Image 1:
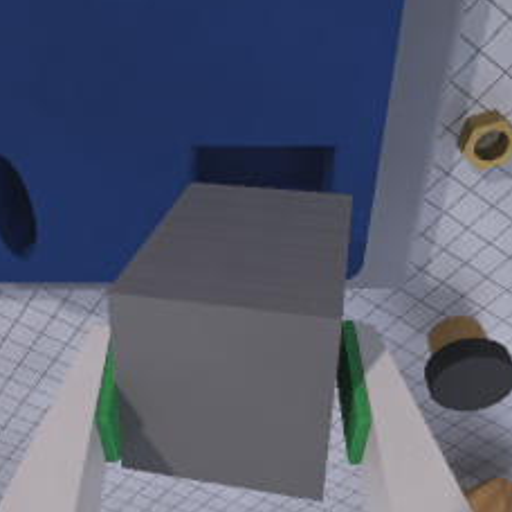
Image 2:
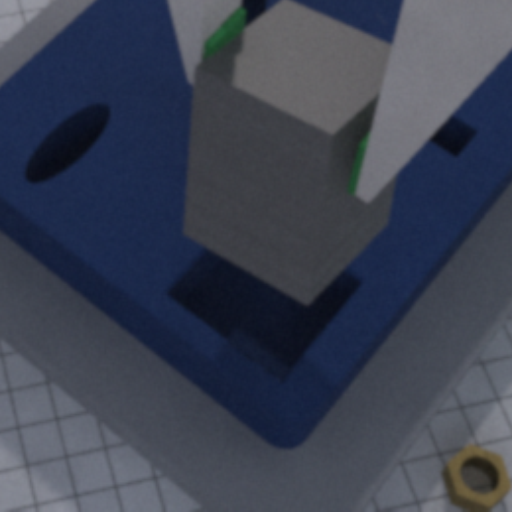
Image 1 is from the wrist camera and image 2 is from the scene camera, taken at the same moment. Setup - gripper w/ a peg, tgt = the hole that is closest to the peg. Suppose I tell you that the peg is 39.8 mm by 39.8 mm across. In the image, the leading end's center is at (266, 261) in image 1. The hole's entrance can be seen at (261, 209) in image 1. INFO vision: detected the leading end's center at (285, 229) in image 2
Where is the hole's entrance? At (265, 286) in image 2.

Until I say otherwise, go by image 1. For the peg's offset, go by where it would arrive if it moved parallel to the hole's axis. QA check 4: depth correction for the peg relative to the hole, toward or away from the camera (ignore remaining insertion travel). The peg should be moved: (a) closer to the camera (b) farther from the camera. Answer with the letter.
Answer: b
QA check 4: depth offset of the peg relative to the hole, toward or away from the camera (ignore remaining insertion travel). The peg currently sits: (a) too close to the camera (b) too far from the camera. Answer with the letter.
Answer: a
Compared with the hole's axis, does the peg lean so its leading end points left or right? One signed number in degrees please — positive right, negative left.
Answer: 10
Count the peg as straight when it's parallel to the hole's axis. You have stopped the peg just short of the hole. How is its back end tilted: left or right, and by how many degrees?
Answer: Left, 10°
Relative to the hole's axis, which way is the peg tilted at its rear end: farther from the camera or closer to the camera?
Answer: Closer
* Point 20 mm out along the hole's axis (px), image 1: (264, 250)
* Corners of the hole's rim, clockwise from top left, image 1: (191, 148), (336, 147), (324, 262), (196, 262)
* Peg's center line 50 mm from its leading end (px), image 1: (228, 376)
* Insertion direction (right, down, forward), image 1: [0.02, -0.62, 0.78]
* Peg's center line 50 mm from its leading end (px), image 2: (304, 86)
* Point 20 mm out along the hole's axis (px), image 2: (273, 253)
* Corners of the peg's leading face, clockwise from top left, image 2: (183, 234), (266, 161), (387, 224), (307, 306)
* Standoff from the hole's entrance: 29 mm
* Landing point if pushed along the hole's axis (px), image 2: (272, 279)
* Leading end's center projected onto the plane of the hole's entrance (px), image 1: (262, 199)
